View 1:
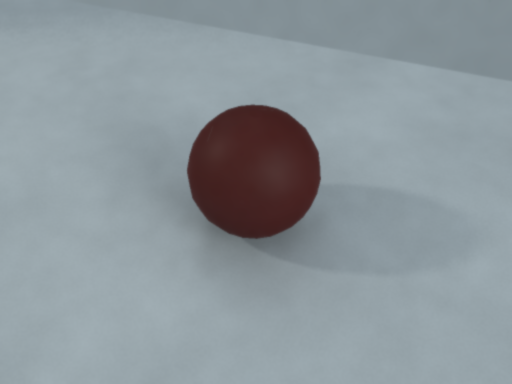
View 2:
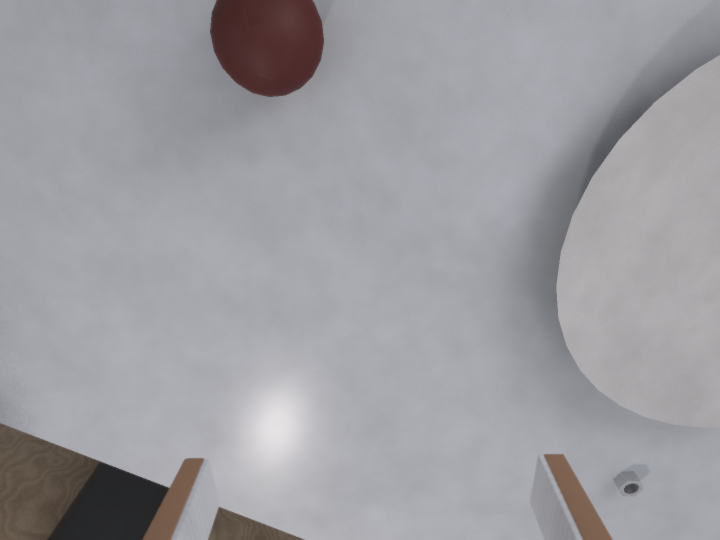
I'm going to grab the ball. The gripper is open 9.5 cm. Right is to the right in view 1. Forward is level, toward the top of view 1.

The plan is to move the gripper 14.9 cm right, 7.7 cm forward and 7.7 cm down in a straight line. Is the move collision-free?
Yes
